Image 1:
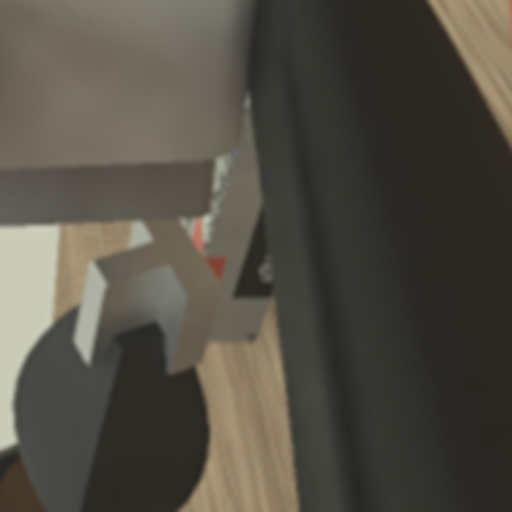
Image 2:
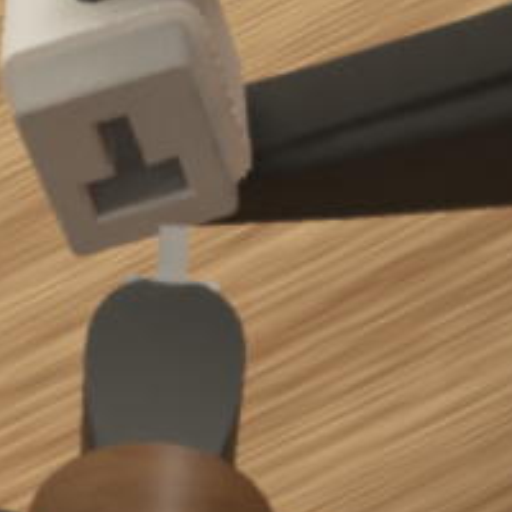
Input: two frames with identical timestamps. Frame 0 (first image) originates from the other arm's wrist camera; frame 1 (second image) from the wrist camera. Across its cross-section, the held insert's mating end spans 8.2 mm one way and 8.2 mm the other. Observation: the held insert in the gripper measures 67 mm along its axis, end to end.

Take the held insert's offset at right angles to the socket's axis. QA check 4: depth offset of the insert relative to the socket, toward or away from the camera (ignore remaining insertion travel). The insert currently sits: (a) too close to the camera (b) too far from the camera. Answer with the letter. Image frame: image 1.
a

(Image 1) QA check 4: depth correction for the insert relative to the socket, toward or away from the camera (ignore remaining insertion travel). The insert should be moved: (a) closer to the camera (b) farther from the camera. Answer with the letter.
b
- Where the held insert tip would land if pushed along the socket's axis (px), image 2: [169, 200]
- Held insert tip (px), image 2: [171, 266]

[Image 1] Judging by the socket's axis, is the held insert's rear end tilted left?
Yes

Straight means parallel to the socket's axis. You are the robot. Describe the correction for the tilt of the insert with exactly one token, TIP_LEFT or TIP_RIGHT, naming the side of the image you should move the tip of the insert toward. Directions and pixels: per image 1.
TIP_LEFT

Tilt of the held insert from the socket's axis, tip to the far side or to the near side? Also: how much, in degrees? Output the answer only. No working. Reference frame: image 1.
Near side, 1°
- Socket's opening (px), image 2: [128, 165]
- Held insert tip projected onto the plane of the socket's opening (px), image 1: [153, 160]
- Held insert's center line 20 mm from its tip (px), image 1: [111, 416]

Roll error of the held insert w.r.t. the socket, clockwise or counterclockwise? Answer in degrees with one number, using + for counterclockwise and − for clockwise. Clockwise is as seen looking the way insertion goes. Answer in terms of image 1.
-22
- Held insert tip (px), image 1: [147, 257]
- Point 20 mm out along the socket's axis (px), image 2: [129, 300]
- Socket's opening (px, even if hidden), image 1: [84, 138]
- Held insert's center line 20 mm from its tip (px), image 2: [162, 399]
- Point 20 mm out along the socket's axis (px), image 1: [79, 320]

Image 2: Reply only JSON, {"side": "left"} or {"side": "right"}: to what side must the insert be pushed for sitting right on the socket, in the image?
{"side": "left"}

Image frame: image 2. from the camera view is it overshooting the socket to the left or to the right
to the right

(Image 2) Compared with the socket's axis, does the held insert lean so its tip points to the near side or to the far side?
Far side

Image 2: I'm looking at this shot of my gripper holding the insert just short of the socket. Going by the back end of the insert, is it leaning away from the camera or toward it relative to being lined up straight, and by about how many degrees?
Toward the camera, 5°
